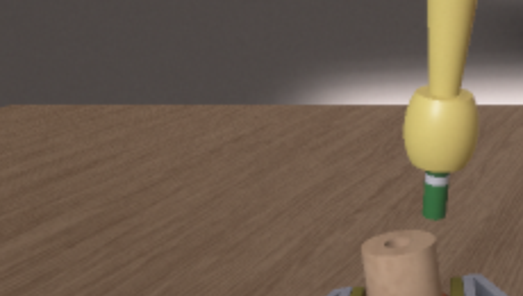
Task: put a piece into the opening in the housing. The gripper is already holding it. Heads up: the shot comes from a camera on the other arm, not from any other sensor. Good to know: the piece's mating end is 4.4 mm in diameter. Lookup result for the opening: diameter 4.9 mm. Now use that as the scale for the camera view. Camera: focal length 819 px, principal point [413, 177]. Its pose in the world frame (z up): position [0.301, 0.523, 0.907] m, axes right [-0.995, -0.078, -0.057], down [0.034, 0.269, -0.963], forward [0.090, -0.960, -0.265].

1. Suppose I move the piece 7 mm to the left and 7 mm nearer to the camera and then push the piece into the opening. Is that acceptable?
Not yet. Swing the piece's rear end 11° to the left and 8° further from the camera, pivoting on its tip. Then make that move, and guide it straight in.

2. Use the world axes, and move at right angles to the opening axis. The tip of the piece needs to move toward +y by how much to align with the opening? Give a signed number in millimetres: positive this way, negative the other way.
8

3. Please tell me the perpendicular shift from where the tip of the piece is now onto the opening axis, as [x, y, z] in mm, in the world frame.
[6.0, 7.8, -0.3]

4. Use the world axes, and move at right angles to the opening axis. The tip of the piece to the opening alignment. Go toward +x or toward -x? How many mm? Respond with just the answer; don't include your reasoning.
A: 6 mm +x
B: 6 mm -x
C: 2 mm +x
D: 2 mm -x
A

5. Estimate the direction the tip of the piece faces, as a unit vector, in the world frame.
[0.13, -0.11, -0.99]

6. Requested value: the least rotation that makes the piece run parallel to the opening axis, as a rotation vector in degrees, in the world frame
[7, 11, 0]

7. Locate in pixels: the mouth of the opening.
[398, 242]

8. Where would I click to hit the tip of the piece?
[433, 215]

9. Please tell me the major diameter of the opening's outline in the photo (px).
28 px

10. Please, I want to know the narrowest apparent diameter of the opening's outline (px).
9 px

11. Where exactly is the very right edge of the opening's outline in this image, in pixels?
[412, 240]

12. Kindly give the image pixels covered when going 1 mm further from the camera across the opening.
1.9

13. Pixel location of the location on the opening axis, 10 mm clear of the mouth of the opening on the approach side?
[390, 187]

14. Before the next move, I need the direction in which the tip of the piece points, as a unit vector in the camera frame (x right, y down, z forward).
[-0.07, 0.92, 0.38]

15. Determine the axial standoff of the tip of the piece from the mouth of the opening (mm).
2 mm

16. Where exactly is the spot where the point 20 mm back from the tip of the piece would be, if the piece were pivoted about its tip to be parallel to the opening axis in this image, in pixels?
[420, 106]

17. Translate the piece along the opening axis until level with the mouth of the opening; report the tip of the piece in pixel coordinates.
[435, 225]
